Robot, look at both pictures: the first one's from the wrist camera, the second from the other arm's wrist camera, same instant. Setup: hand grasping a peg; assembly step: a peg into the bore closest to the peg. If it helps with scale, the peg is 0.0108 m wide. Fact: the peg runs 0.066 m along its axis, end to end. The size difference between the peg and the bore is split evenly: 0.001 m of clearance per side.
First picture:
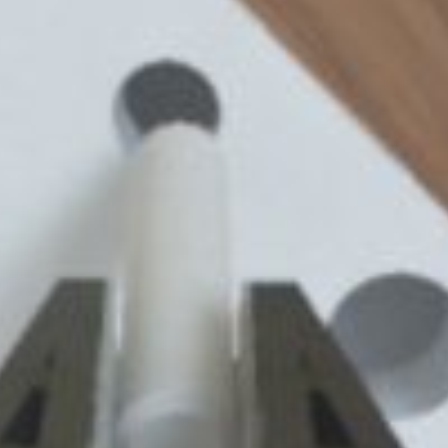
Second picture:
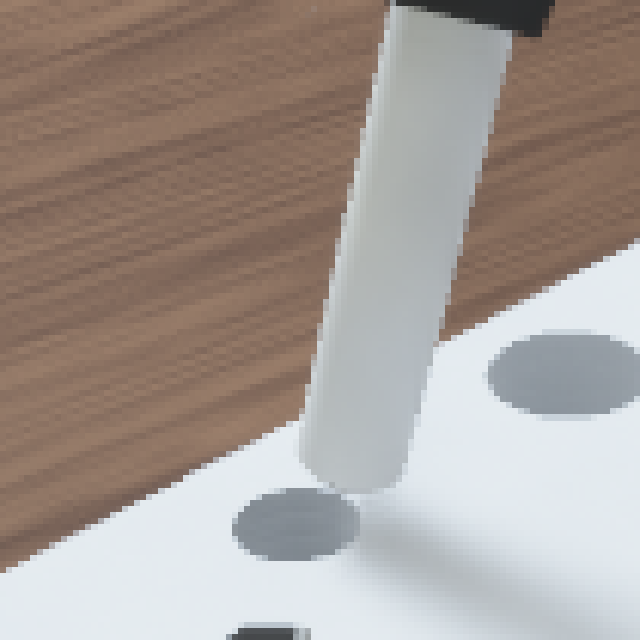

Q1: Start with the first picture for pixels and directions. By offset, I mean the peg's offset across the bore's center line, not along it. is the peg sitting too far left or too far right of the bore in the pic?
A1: too far right
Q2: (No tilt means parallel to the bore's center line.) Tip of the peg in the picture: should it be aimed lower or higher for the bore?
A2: lower
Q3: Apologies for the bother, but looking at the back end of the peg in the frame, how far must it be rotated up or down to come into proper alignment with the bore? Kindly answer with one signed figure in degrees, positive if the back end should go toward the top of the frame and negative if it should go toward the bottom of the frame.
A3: +15°
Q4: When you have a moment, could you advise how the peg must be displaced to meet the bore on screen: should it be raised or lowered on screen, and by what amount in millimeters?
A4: Raised, 5.2 mm
